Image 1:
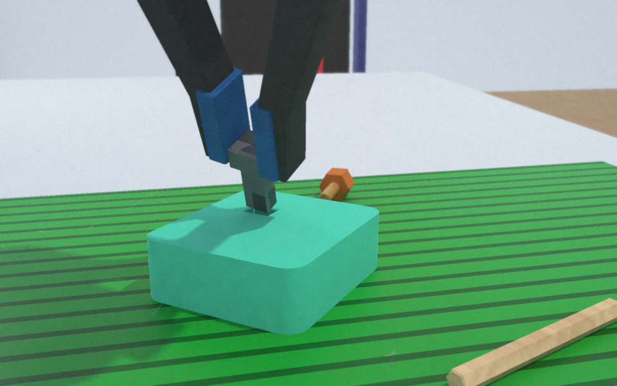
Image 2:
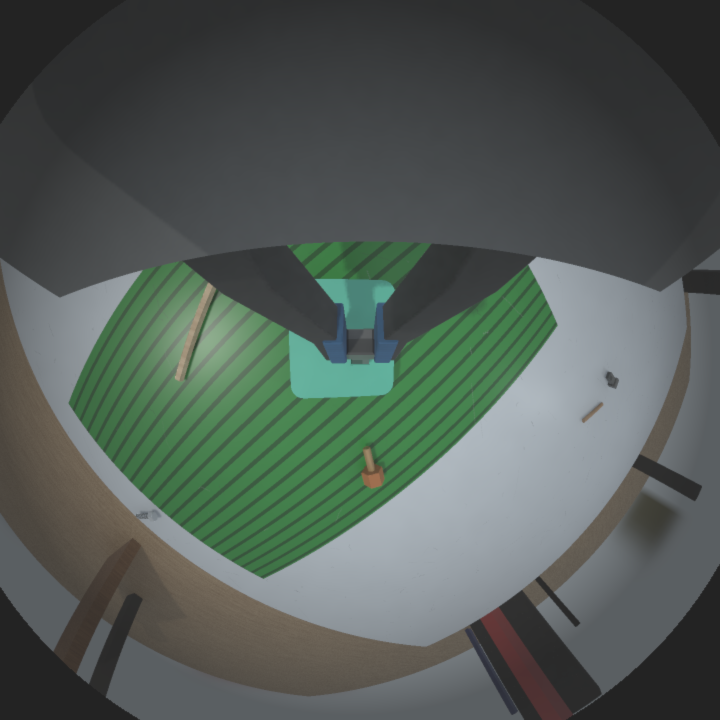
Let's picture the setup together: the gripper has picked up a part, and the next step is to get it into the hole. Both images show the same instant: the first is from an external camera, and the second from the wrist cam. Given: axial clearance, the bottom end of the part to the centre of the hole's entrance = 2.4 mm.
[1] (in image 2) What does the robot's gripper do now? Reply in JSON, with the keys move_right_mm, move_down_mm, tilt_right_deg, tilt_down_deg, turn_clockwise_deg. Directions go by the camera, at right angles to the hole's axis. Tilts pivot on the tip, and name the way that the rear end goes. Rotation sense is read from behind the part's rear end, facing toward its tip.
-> {"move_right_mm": 0.2, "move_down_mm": -0.2, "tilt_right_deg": 9, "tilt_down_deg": 25, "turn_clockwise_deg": -2}
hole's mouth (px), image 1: [260, 210]
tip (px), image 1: [261, 204]
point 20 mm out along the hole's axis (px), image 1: [259, 159]
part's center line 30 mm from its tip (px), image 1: [252, 143]
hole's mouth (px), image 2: [360, 357]
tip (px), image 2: [360, 358]
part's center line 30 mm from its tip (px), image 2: [360, 341]
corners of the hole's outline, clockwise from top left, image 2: [351, 350], [369, 350], [369, 363], [351, 364]
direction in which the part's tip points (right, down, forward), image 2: [0.03, 0.28, 0.96]
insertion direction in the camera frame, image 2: [-0.15, -0.15, 0.98]
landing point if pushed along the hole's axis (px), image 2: [359, 357]
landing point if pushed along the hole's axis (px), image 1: [261, 210]
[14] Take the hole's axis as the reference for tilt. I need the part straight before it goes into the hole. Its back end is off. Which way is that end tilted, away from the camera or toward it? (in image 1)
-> Toward the camera.
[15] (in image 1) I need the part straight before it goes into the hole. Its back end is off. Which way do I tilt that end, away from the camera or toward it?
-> Away from the camera.
